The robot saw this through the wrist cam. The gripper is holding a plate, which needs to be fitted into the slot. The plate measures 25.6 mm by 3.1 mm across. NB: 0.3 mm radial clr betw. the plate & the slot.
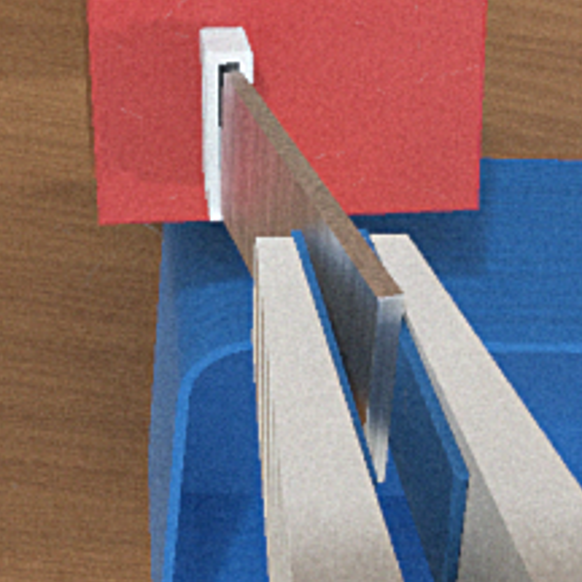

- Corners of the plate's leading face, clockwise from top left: (223, 72), (241, 70), (236, 208), (218, 210)

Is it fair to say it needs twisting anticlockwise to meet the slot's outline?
Yes

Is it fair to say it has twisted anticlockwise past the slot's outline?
No
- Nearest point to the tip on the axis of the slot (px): (231, 141)
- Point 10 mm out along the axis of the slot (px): (237, 166)

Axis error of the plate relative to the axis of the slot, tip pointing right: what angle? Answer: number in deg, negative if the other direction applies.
-11

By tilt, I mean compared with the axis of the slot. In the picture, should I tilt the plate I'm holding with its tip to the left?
No
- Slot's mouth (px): (230, 137)
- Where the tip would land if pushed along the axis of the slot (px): (228, 138)
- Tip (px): (229, 142)

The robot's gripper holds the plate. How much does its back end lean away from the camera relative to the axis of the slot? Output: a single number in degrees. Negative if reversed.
8

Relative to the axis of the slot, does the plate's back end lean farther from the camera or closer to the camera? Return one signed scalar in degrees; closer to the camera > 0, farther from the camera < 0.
-8
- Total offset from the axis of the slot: 0.3 mm
